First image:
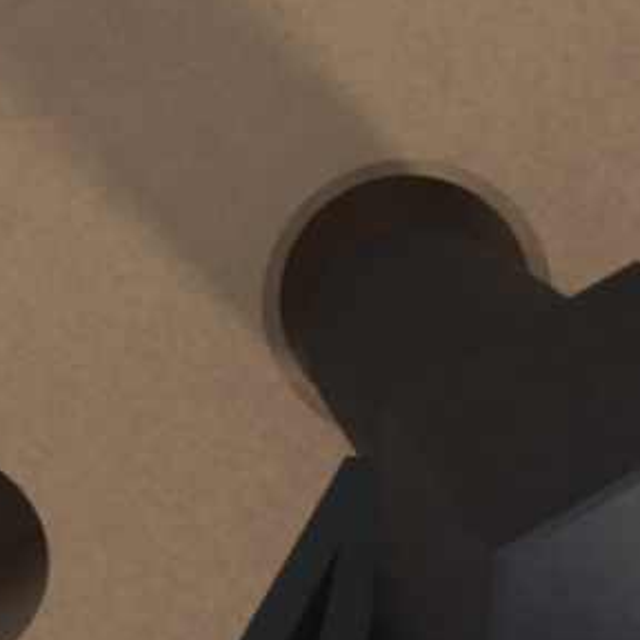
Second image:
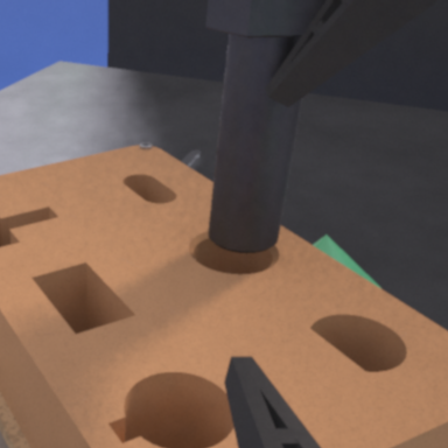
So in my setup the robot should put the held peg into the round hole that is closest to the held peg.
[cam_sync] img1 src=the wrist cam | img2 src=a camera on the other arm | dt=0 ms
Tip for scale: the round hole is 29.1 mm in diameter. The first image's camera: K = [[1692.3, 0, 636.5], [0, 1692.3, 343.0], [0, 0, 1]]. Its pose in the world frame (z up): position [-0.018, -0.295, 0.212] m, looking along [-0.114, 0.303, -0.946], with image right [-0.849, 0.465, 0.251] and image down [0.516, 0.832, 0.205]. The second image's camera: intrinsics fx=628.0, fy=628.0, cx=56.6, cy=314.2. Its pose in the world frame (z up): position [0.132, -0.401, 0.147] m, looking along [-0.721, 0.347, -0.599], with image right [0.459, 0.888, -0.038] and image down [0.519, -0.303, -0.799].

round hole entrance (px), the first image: (410, 303)
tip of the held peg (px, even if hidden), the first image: (417, 334)
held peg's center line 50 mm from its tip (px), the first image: (532, 451)
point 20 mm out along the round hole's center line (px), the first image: (434, 339)
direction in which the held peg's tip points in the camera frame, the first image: [-0.32, -0.20, 0.93]
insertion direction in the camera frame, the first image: [-0.25, -0.20, 0.95]
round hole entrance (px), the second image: (233, 250)
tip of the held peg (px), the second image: (242, 239)
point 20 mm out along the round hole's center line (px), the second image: (240, 202)
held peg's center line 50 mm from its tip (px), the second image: (261, 102)
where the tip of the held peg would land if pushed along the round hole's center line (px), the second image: (240, 250)
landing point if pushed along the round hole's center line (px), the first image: (412, 326)
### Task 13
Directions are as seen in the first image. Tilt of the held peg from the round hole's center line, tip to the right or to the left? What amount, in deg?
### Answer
left, 4 degrees
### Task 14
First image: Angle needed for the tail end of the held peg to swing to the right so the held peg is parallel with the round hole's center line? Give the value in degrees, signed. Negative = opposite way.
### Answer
-4
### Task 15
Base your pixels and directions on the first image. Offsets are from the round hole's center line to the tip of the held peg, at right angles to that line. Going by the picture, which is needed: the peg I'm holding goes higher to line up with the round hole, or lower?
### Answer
higher
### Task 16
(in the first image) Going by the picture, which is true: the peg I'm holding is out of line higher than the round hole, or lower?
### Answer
lower
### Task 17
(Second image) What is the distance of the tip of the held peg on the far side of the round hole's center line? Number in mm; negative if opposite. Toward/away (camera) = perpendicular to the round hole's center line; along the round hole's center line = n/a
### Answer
0.9
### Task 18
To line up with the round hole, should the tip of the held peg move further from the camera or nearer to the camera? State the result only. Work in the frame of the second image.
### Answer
nearer
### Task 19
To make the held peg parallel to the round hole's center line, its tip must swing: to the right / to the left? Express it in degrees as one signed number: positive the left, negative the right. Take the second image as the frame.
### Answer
1
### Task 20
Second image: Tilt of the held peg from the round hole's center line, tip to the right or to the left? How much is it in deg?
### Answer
right, 1 degree
